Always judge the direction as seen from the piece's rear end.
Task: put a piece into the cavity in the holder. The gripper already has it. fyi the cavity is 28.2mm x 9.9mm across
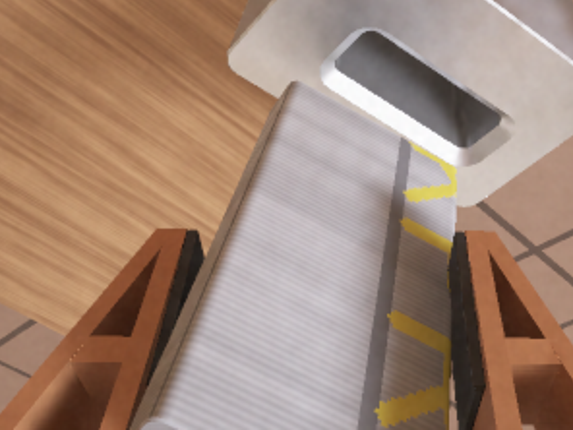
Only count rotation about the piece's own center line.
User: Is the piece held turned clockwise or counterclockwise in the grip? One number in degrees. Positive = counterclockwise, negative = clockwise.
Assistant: -29
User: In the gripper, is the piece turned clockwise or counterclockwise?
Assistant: Clockwise
